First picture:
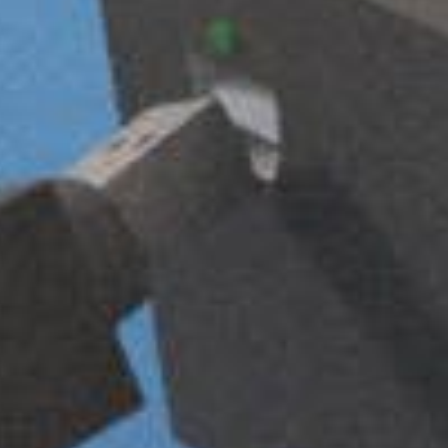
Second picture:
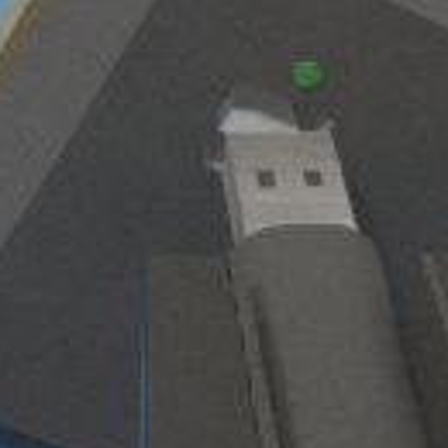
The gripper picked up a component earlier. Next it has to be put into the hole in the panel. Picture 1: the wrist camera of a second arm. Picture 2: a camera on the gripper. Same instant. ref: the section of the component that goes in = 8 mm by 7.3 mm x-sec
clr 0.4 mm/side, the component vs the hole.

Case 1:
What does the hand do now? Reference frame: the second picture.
Swing the component's rear end 6° toward the camera, pivoting on its tip. Roll it 27° clockwise, as seen from its rear end. Shift the component 1 mm toward the camera. Then guide it straight in.
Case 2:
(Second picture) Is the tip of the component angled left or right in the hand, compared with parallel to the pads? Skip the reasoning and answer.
left
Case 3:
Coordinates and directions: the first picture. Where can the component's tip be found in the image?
x=212, y=145
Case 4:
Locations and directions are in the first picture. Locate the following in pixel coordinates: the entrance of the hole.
x=236, y=119
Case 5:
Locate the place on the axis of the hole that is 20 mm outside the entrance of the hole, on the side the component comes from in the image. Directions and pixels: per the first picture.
x=14, y=250
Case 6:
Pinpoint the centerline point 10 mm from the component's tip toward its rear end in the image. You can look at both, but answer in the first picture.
x=111, y=223
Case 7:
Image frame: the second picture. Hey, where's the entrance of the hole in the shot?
x=261, y=139
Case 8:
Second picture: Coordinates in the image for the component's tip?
x=273, y=167
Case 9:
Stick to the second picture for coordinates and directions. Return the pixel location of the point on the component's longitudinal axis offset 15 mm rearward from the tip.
x=303, y=302
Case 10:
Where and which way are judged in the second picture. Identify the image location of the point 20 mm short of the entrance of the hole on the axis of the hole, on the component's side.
x=297, y=297
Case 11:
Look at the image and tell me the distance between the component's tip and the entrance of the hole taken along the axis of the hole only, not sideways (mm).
3
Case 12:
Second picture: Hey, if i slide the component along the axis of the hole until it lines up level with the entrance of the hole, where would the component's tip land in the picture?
x=268, y=145
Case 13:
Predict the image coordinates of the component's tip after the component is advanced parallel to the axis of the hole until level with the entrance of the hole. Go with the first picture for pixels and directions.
x=245, y=126
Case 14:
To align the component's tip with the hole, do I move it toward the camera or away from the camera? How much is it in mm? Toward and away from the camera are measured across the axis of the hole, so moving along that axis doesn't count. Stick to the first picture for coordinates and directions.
0 mm
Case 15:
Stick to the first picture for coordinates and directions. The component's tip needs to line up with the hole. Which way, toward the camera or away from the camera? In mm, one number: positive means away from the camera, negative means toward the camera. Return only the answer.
0
